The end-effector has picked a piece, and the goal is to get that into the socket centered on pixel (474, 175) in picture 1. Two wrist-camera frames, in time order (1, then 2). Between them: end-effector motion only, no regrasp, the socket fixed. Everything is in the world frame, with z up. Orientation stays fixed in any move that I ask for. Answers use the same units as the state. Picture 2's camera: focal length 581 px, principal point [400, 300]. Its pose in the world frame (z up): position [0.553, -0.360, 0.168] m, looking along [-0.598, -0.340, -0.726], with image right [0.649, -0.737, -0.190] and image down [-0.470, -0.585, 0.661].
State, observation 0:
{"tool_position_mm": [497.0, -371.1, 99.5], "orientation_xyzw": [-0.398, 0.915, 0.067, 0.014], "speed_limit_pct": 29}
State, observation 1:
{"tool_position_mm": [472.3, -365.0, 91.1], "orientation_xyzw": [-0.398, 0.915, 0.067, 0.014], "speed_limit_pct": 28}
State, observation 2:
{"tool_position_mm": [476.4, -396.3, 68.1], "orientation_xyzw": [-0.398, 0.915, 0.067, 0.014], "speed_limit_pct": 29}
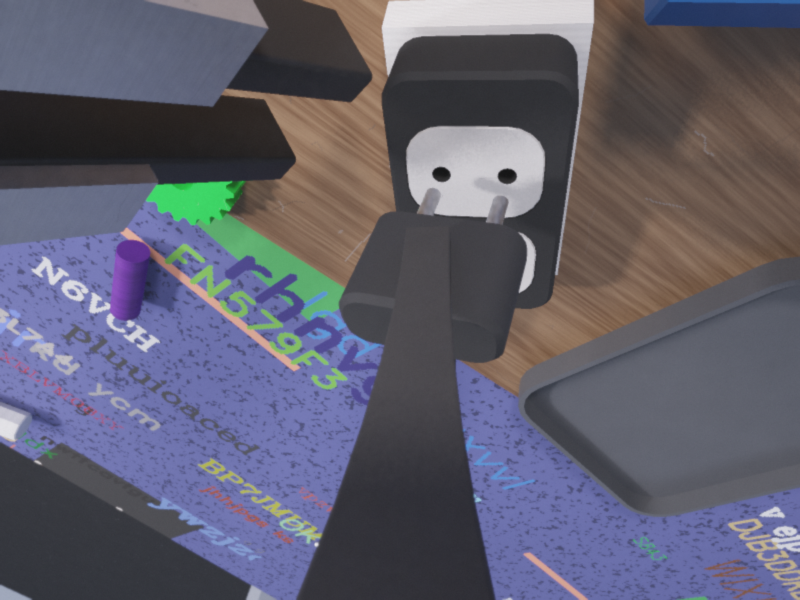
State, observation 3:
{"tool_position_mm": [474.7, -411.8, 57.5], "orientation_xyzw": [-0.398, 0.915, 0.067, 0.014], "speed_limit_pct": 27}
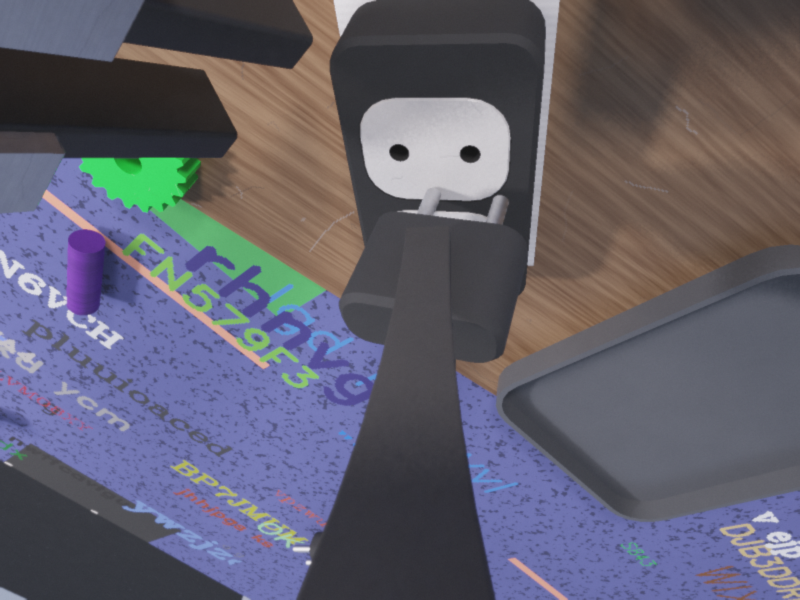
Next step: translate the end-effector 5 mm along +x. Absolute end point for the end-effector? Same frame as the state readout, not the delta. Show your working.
Now at [474.7, -411.8, 57.5]
Move by [5.0, 0.0, 0.0]
x: 474.7 + 5.0 = 479.7
y: -411.8 + 0.0 = -411.8
z: 57.5 + 0.0 = 57.5
Answer: [479.7, -411.8, 57.5]

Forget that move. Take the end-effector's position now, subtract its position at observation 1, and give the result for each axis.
[2.4, -46.8, -33.6]
